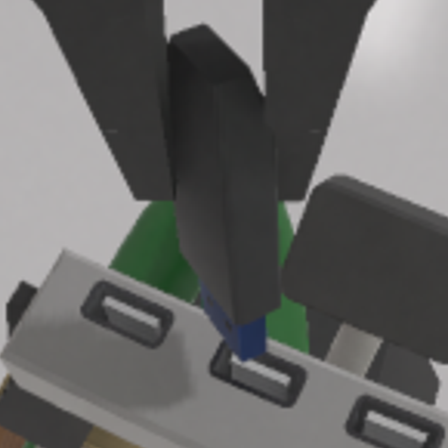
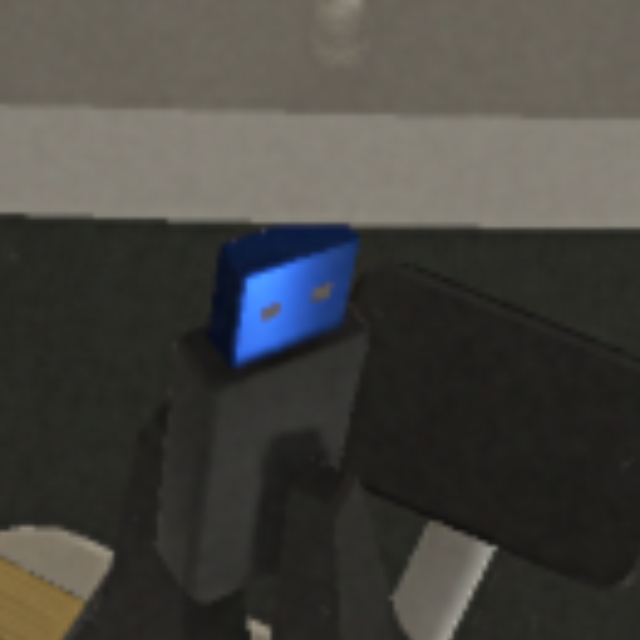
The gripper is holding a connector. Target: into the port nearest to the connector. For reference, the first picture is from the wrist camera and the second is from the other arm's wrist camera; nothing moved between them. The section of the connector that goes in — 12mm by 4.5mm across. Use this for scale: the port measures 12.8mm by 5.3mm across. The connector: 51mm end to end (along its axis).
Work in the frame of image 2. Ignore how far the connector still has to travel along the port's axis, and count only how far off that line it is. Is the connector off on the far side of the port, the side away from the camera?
No
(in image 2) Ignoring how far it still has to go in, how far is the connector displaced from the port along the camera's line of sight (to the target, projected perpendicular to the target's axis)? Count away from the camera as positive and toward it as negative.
-1.4 mm
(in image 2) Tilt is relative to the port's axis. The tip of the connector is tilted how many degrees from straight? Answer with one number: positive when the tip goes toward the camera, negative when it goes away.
-13.2°
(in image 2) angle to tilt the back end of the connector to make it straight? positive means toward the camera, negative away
-13.2°
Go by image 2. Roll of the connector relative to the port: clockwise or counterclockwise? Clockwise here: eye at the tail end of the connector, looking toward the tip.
Clockwise
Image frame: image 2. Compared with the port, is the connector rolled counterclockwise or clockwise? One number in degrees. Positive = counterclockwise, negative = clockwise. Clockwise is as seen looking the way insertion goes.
-34.0
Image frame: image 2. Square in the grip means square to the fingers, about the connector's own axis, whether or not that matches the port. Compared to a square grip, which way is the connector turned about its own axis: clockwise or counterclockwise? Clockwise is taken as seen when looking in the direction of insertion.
Counterclockwise
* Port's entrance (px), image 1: (257,372)
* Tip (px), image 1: (235,331)
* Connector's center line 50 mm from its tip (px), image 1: (209,59)
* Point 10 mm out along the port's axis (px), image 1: (257,349)
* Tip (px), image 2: (290,239)
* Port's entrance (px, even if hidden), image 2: (342,167)
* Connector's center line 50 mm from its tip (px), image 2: (236,563)
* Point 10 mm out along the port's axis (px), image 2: (343,232)
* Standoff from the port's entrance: 8.5 mm
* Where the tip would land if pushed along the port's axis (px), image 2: (286,184)
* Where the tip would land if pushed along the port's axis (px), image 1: (236,351)
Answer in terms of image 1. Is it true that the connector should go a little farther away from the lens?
No
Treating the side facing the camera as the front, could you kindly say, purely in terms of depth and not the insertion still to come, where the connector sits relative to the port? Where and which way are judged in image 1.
Behind it
